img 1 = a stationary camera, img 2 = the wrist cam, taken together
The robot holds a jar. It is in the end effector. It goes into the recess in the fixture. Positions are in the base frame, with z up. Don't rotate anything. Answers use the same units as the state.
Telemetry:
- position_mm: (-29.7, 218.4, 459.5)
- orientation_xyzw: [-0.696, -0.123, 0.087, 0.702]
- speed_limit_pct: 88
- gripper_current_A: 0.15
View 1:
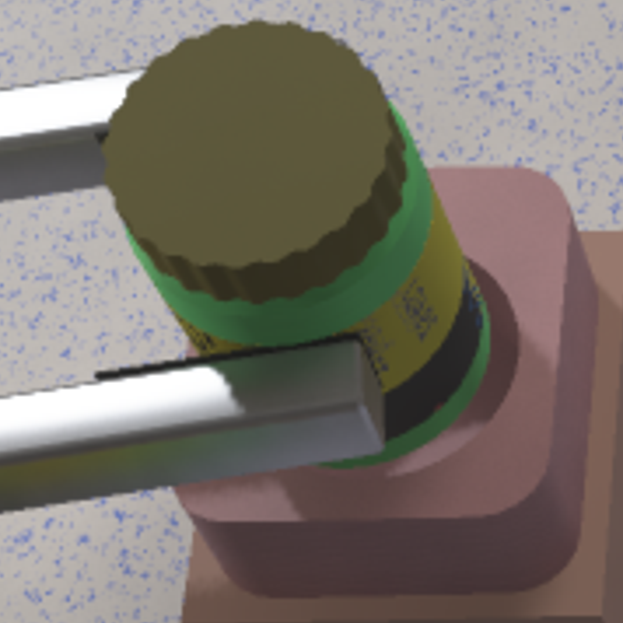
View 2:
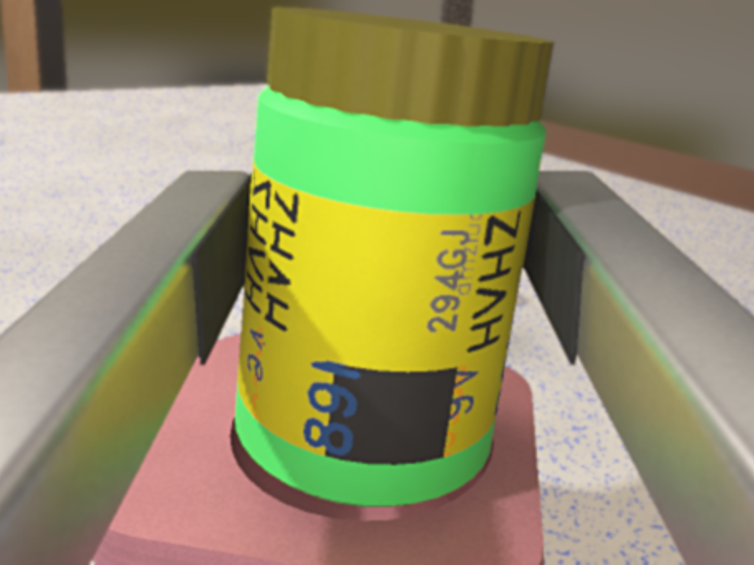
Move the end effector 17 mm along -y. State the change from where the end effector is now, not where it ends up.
(0.0, -17.0, 0.0)
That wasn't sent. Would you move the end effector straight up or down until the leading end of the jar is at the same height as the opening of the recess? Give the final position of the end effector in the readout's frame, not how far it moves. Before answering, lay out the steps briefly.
Now at (-29.7, 218.4, 459.5)
Move by (0.0, 0.0, -2.5)
x: -29.7 + 0.0 = -29.7
y: 218.4 + 0.0 = 218.4
z: 459.5 - 2.5 = 457.0
=> (-29.7, 218.4, 457.0)
